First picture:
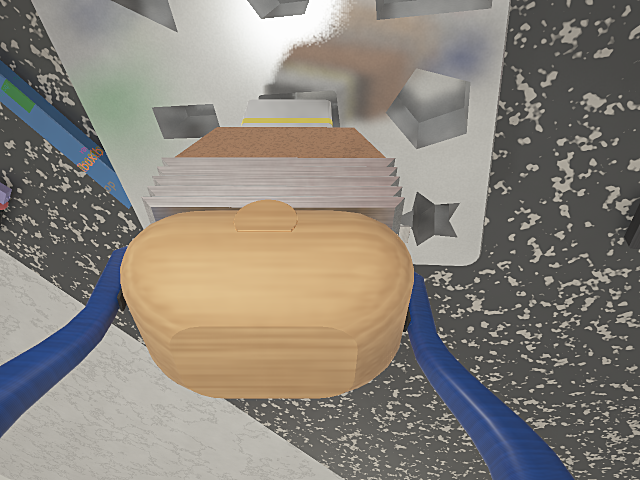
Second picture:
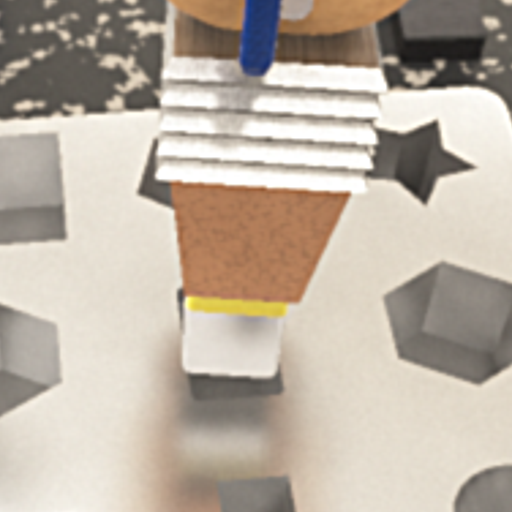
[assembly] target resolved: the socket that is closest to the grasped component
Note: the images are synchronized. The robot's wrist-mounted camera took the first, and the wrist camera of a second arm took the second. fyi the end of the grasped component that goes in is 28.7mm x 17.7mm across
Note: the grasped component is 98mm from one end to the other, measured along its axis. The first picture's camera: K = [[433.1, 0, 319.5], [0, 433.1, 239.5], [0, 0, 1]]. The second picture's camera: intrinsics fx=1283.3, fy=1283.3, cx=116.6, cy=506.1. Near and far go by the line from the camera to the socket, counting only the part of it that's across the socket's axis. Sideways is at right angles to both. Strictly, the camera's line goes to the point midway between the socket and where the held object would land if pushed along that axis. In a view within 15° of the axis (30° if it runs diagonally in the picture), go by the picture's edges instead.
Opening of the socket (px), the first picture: [300, 116]
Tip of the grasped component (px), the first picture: [290, 121]
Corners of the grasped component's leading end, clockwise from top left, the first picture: [249, 99], [329, 99], [328, 143], [254, 142]
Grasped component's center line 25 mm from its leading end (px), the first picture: [286, 159]
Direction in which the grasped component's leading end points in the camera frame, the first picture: [0.00, -0.67, 0.74]
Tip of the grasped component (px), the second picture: [228, 329]
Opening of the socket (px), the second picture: [228, 339]
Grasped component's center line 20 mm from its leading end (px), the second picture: [239, 242]
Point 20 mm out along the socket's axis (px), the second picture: [235, 270]
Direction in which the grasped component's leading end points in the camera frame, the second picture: [-0.04, 0.70, 0.72]
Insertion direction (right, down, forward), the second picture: [0.02, 0.53, 0.85]
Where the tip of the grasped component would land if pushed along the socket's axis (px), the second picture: [227, 347]
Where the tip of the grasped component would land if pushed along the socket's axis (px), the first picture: [294, 115]
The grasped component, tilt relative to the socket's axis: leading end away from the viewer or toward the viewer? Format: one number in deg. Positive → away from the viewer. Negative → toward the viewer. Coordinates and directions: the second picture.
-12.5
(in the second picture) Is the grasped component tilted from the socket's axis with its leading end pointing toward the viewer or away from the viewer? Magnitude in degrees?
12.5 deg toward
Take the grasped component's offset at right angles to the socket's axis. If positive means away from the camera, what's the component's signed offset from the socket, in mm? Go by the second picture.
-2.2 mm
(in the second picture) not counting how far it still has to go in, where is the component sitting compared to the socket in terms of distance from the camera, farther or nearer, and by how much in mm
nearer, 2.2 mm
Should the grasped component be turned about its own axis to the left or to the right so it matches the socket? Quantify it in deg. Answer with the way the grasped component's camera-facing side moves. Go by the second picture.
8.7 deg right
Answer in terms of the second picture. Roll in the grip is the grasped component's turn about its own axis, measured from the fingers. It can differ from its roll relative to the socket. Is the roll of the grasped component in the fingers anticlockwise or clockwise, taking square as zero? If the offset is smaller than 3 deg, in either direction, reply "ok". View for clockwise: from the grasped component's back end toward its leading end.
Anticlockwise
